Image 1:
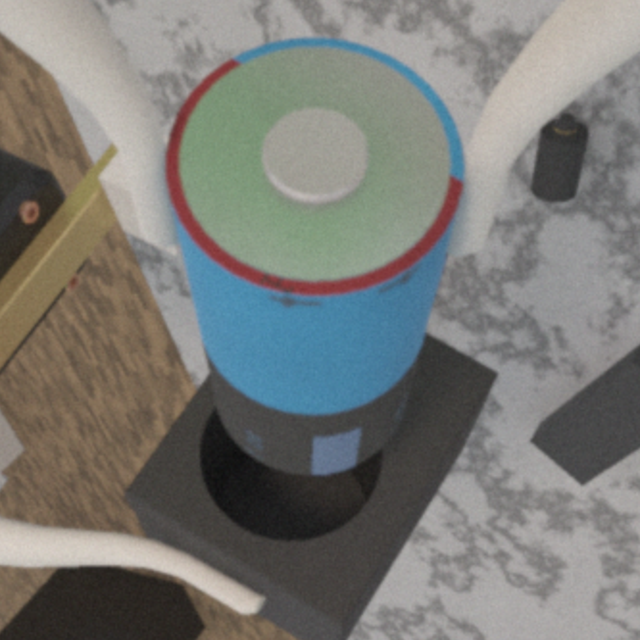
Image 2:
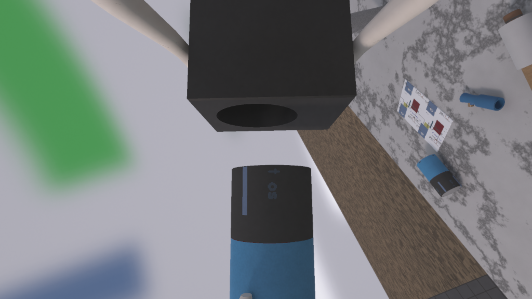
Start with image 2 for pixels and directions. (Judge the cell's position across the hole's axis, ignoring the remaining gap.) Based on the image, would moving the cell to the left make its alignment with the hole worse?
No
